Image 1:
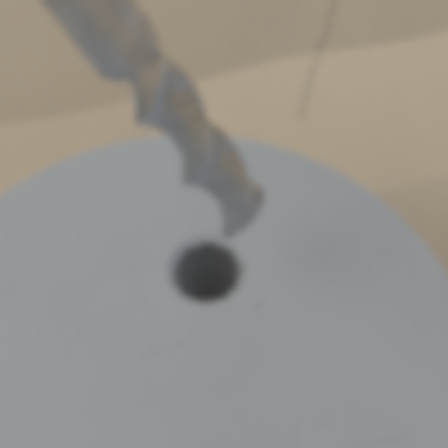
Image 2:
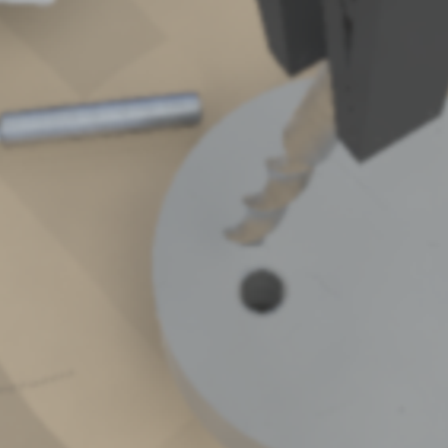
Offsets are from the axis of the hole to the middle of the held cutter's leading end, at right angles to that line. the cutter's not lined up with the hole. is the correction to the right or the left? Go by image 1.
to the left
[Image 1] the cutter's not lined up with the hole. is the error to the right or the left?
to the right
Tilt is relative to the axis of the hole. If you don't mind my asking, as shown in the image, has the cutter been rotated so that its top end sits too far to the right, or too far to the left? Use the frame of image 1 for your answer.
Its top end sits 9° too far to the left.
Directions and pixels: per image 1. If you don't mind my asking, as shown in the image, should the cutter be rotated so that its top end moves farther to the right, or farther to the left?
Its top end should move 9° farther to the right.
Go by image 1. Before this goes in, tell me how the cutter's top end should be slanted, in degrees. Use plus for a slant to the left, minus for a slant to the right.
-9°
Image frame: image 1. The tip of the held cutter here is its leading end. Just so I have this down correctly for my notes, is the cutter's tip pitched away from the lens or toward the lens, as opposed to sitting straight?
Away
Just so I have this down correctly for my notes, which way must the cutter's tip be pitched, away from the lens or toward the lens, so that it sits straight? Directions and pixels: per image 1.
Toward
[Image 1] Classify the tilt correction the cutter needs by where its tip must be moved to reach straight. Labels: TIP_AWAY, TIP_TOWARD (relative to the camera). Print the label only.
TIP_TOWARD
